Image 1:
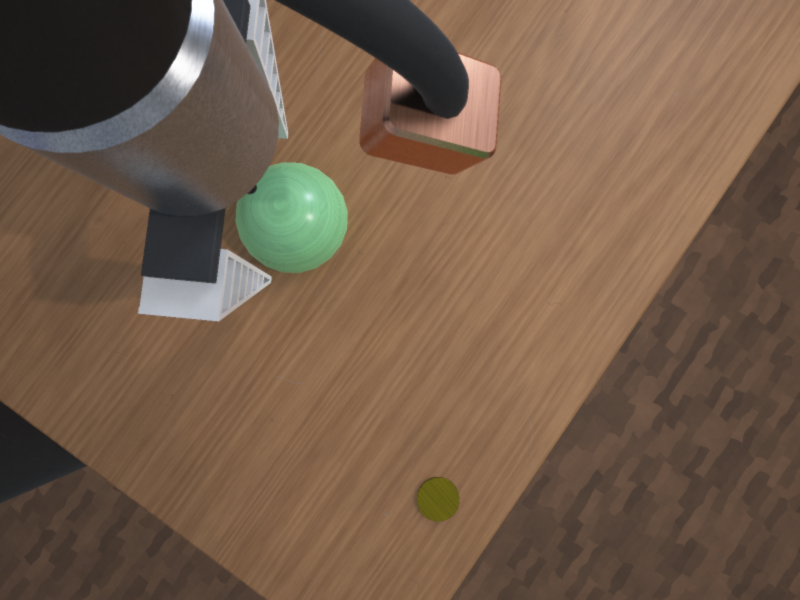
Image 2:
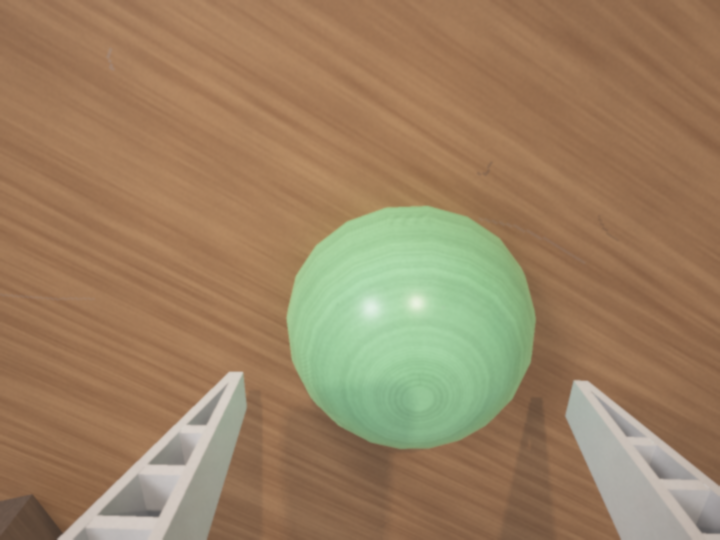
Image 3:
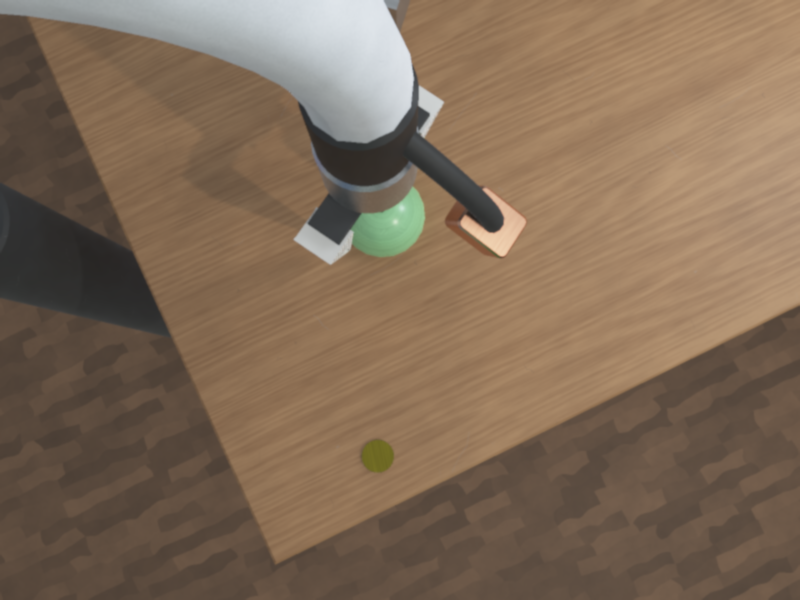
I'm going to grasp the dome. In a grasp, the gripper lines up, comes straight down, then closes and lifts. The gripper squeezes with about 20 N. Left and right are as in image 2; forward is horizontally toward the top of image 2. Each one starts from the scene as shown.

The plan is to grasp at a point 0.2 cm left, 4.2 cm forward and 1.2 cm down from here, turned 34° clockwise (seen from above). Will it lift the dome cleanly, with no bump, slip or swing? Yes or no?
No

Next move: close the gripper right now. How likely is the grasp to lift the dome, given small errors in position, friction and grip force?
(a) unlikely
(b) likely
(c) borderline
a

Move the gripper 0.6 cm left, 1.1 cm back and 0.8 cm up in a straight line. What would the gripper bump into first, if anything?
Nothing
